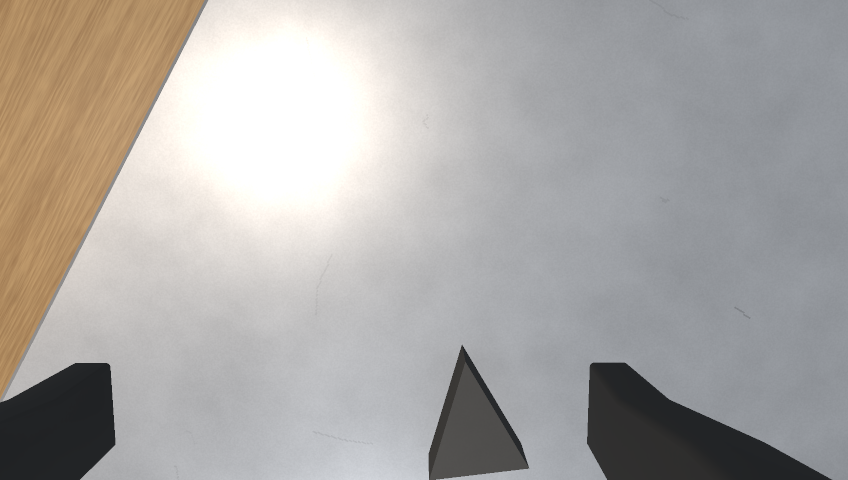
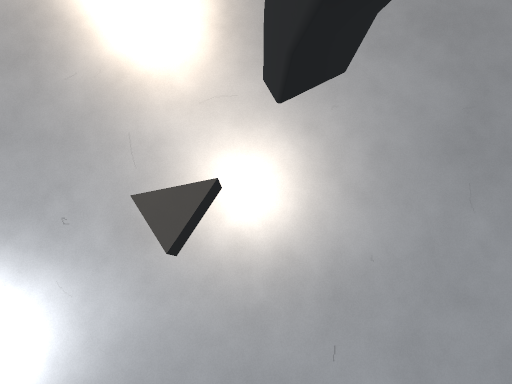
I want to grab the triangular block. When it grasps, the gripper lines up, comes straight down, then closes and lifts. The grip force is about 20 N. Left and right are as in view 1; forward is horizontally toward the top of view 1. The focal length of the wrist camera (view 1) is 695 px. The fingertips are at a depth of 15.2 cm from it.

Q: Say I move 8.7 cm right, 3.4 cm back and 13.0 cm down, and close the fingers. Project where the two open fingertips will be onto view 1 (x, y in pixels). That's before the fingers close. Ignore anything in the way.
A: (469, 365) and (721, 365)

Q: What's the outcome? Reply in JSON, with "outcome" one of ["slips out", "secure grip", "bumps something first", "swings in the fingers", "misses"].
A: {"outcome": "bumps something first"}

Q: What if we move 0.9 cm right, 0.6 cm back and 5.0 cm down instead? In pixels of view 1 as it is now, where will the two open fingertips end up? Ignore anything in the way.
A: (221, 361) and (578, 360)

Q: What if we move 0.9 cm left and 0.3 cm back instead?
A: (71, 418) and (545, 418)
